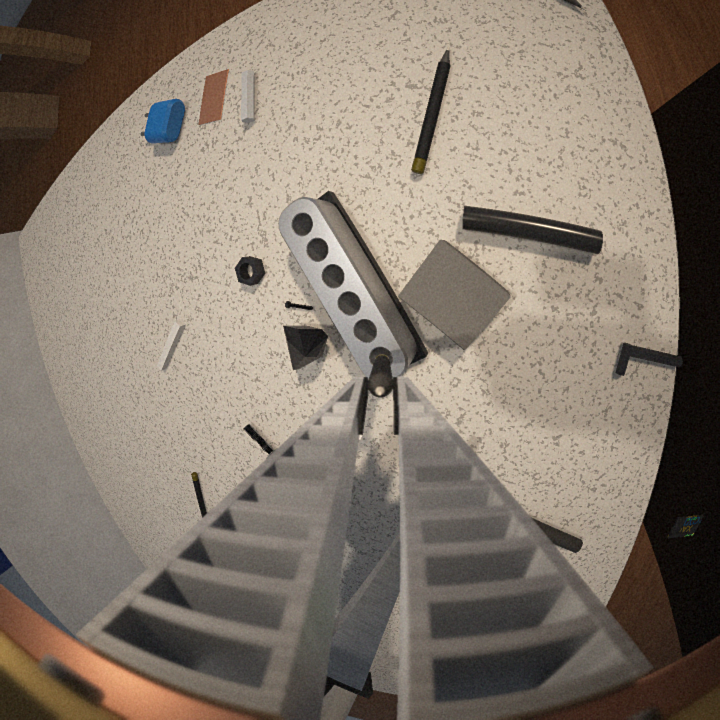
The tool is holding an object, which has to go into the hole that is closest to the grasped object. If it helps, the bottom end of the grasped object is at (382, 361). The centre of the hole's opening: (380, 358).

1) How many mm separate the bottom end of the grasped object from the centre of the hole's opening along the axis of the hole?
13.0 mm

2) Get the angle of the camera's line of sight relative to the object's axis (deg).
5

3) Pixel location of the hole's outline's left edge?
(369, 357)

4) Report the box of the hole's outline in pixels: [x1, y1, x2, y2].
[369, 347, 392, 369]

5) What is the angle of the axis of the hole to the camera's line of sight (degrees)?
25

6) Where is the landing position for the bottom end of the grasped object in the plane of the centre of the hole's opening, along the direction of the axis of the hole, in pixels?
(388, 353)

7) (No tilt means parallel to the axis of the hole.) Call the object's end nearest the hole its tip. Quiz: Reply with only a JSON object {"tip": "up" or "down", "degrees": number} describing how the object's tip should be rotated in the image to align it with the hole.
{"tip": "up", "degrees": 15}

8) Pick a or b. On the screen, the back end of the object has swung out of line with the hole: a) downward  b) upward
b

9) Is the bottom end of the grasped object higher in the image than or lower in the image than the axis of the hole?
Higher

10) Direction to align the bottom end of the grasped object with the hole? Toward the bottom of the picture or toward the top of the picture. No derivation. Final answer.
Down

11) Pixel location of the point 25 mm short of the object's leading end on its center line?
(381, 366)
